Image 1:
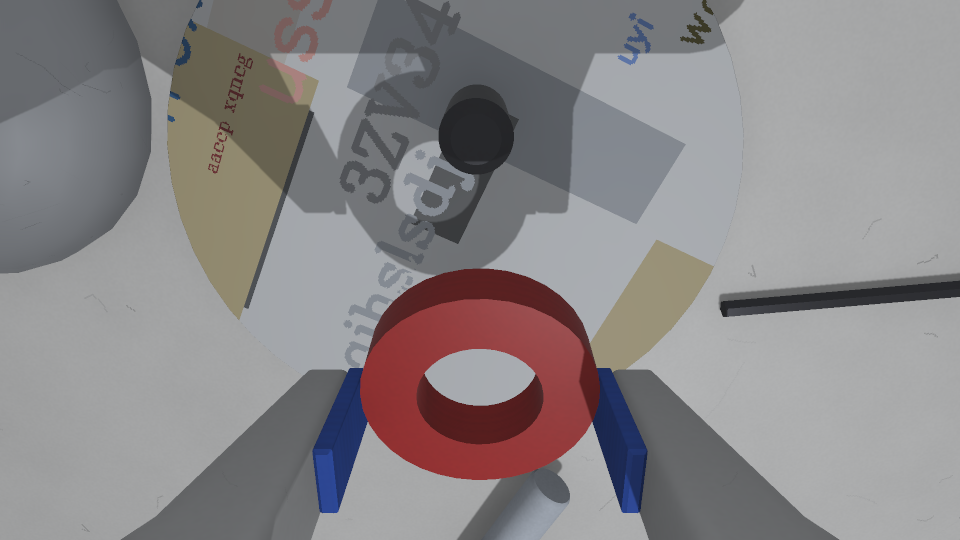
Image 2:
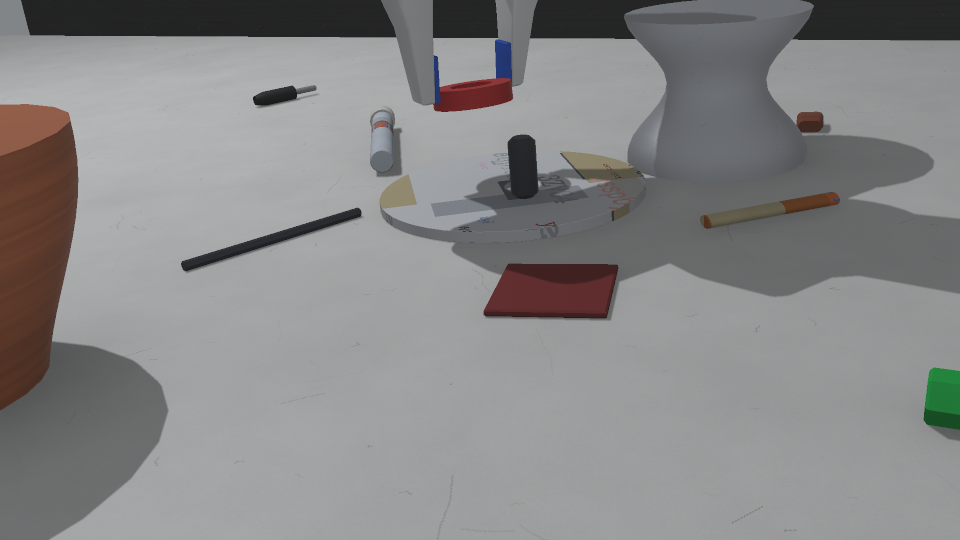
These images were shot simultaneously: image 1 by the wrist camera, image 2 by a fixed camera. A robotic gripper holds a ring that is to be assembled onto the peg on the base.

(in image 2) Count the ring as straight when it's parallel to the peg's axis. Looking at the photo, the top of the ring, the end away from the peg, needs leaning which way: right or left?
right
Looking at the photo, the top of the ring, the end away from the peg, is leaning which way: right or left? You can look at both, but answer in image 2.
left
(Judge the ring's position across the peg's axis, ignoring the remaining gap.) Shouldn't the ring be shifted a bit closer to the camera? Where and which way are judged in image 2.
Yes
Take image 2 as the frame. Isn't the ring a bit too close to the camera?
No
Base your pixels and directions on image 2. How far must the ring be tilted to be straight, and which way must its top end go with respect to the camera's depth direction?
5 degrees, top end toward the camera
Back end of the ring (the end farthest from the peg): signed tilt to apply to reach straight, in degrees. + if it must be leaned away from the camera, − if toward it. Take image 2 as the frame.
-5°
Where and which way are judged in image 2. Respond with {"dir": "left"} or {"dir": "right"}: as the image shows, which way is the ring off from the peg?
{"dir": "left"}
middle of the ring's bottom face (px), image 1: (480, 362)
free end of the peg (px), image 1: (476, 139)
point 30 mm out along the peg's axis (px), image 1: (473, 196)
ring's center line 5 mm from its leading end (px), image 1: (480, 383)
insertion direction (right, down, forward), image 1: [0.00, -0.41, 0.91]
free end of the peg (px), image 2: (521, 136)
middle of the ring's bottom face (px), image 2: (473, 104)
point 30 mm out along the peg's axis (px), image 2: (516, 63)
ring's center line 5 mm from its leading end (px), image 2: (472, 92)
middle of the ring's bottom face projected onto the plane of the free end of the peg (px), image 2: (475, 125)
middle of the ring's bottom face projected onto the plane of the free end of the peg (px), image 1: (480, 332)
